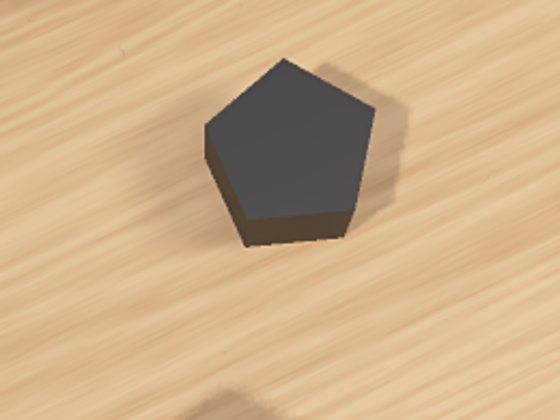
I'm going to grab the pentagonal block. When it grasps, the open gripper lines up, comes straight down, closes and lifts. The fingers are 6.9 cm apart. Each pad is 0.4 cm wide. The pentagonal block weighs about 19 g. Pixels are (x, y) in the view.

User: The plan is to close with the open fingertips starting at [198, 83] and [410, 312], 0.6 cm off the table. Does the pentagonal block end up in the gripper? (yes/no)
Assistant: yes
